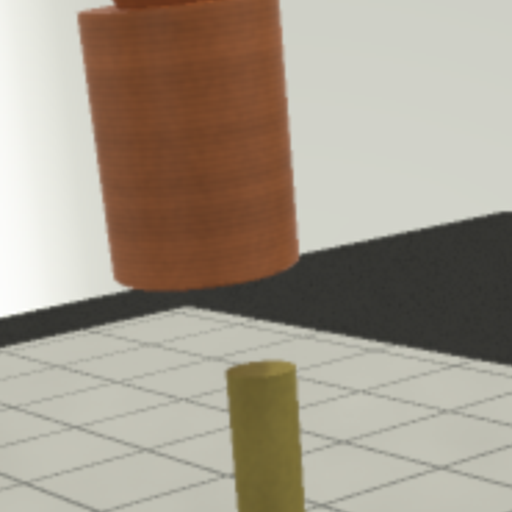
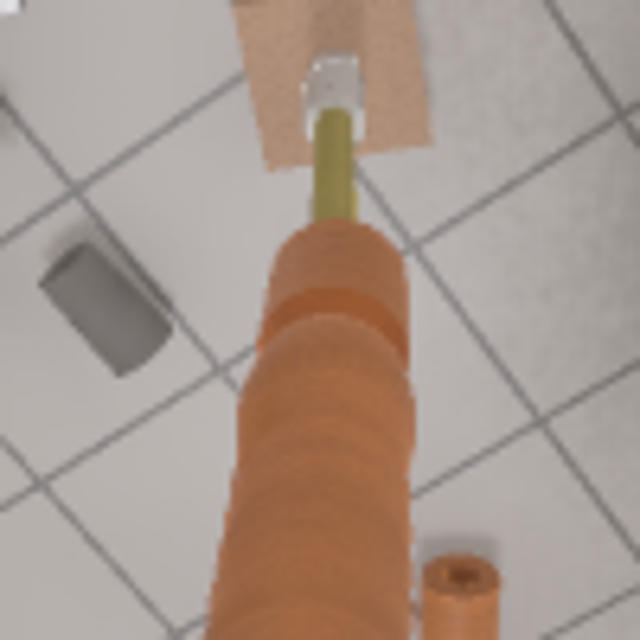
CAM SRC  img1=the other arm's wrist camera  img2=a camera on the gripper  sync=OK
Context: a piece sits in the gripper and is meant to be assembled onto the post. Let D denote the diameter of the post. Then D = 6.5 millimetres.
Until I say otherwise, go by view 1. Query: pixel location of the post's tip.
(260, 368)
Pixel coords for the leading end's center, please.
(206, 269)
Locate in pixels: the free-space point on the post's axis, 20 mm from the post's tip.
(242, 132)
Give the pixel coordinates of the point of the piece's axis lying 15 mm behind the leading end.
(186, 84)
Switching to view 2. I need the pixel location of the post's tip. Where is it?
(334, 284)
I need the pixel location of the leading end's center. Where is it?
(338, 282)
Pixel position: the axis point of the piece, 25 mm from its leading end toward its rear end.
(331, 372)
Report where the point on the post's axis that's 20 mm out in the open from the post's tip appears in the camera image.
(333, 353)
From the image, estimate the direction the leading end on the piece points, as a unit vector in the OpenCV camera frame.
[0.04, -0.40, 0.91]
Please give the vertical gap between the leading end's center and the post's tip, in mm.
9.0 mm
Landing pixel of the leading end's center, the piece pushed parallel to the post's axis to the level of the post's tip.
(338, 254)
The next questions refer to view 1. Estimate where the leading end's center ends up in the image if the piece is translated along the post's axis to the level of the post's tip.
(215, 371)
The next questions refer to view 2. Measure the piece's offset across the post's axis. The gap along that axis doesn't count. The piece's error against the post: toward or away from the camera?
Toward
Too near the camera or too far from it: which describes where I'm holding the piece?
Too near the camera.
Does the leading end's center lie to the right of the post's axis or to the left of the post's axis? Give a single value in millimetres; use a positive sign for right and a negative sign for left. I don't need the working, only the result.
0.6
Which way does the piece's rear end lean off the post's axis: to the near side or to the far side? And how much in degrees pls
Near side, 1 deg
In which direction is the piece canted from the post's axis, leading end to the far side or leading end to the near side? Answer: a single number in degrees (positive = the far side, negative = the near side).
1
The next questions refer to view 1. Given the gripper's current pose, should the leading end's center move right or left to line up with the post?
Right
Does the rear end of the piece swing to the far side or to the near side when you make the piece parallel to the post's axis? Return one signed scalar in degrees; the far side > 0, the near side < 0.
2
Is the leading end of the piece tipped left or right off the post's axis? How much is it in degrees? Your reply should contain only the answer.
Right, 1 deg
